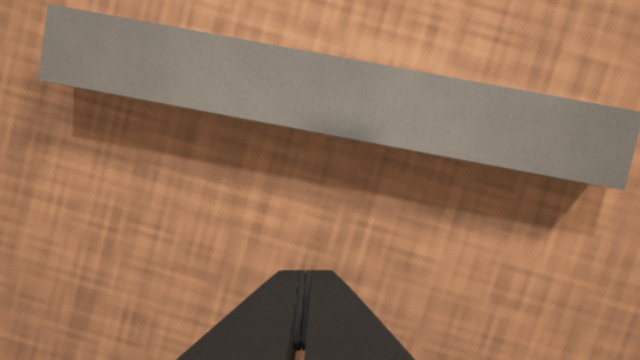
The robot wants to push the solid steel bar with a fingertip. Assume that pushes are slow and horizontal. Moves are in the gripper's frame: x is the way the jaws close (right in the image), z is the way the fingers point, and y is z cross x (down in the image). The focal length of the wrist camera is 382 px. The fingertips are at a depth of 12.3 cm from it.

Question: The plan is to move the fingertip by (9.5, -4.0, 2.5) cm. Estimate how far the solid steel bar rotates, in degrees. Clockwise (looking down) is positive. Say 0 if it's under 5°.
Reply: -10

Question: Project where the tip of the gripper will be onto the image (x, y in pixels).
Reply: (618, 119)

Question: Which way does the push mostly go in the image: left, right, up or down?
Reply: right

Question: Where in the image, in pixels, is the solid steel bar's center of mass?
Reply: (332, 99)

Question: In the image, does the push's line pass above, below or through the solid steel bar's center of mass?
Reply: Below it
